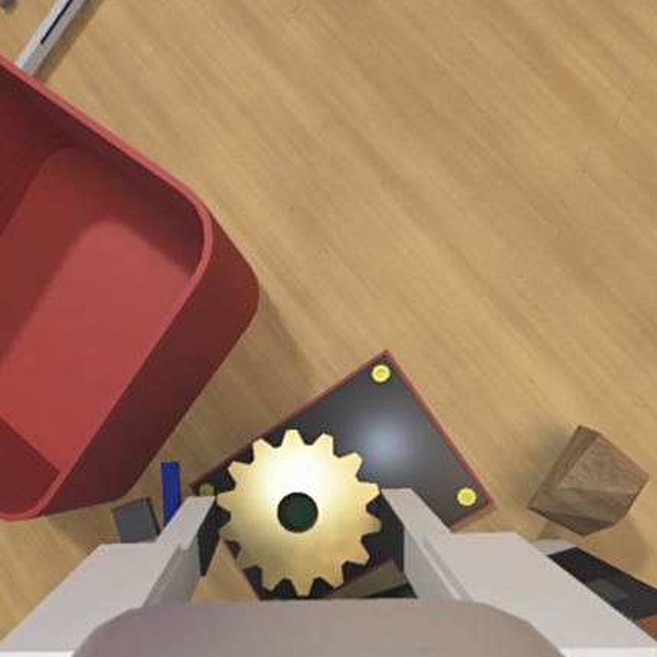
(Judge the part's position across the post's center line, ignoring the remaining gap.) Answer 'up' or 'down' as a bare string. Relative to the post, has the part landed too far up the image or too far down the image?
up
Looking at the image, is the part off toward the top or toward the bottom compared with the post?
It's off toward the top of the image.
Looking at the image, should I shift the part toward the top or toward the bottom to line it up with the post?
Shift it toward the bottom of the image.
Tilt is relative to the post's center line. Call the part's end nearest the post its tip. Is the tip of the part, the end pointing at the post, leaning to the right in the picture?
No
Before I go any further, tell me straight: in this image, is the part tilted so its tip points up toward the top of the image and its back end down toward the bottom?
No
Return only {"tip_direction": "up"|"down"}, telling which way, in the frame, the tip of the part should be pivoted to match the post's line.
{"tip_direction": "up"}
